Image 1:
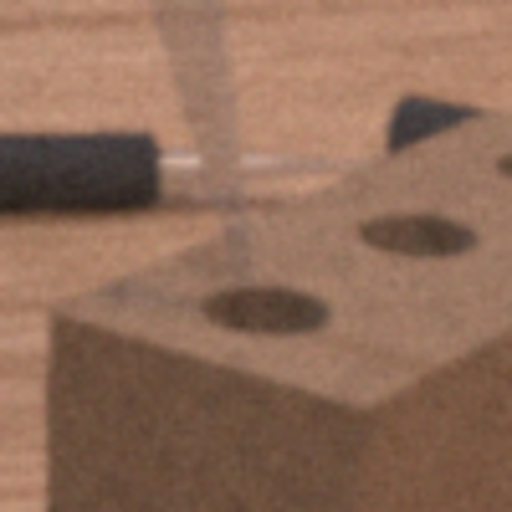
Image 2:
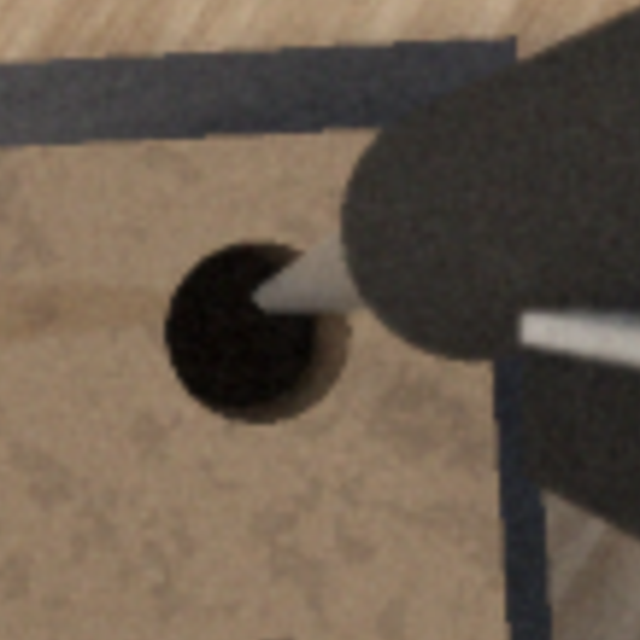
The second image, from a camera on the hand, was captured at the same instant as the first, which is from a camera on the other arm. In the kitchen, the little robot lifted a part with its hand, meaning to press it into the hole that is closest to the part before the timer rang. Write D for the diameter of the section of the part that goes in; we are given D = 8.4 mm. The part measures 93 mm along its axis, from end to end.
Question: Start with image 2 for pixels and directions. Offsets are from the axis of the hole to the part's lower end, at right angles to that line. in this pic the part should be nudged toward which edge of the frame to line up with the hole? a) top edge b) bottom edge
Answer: b
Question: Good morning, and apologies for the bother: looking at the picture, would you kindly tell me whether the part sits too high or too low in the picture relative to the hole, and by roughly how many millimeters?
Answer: Too high, by 2.3 mm
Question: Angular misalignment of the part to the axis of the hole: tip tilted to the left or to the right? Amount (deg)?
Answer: Left, 14°
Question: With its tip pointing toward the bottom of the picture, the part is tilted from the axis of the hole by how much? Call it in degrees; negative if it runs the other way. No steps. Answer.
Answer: +5
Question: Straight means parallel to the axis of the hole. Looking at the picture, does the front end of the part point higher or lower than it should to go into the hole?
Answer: lower
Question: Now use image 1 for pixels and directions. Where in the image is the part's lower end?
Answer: (248, 282)
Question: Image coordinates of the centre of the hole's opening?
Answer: (266, 310)
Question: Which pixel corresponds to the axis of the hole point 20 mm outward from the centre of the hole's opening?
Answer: (275, 110)
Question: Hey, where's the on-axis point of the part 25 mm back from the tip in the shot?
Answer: (192, 25)
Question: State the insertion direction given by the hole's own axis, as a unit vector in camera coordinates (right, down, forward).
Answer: [-0.11, 0.90, 0.41]
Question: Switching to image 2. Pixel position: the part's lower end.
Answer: (267, 297)
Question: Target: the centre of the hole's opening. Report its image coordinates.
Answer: (257, 332)
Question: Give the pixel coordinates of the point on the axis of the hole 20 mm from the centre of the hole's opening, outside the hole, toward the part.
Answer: (272, 334)
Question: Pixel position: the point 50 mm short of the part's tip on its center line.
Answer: (548, 203)
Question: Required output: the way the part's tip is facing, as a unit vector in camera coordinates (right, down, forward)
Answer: [-0.16, 0.15, 0.98]
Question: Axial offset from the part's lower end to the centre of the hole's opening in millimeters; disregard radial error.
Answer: 3.5 mm
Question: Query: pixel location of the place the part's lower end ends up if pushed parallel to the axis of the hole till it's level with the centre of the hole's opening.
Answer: (264, 297)
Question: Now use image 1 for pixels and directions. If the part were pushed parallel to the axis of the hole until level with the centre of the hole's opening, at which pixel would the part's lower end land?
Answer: (246, 316)
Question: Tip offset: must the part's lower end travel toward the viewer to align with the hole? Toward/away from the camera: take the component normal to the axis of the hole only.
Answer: No
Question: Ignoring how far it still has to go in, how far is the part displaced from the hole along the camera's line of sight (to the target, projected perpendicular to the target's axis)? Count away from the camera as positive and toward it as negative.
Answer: -1.6 mm
